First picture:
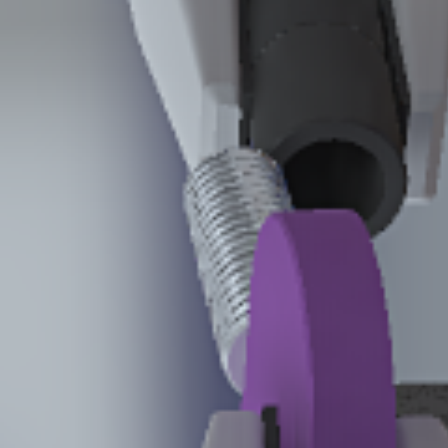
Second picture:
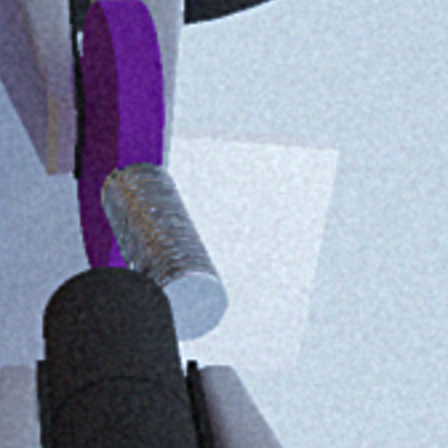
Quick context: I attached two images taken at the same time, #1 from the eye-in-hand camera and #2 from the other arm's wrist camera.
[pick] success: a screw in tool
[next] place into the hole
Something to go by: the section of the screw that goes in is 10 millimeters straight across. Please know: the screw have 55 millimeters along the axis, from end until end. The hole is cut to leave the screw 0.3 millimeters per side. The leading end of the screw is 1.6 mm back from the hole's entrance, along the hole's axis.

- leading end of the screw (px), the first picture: (233, 190)
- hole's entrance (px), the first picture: (330, 187)
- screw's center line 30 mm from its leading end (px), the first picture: (284, 371)
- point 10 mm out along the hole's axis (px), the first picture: (337, 242)
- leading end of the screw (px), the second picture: (188, 309)
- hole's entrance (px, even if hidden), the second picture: (107, 319)
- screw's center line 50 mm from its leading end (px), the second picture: (105, 116)
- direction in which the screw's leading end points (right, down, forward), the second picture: [0.13, 0.61, -0.78]
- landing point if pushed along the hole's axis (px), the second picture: (189, 317)
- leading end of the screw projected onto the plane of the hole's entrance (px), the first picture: (232, 181)
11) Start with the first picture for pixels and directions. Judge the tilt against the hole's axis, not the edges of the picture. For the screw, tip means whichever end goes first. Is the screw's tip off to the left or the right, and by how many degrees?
The left, 7.1°
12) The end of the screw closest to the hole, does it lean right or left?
It leans left.
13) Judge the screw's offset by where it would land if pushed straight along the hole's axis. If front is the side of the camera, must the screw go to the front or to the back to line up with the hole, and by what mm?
To the back, 1.6 mm.
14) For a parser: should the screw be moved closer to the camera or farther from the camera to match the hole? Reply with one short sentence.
It should be moved farther from the camera.
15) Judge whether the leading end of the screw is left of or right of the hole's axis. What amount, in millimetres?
left, 9.4 mm
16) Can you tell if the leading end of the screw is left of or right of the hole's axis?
left
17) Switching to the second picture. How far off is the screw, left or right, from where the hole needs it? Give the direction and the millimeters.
9.4 mm right
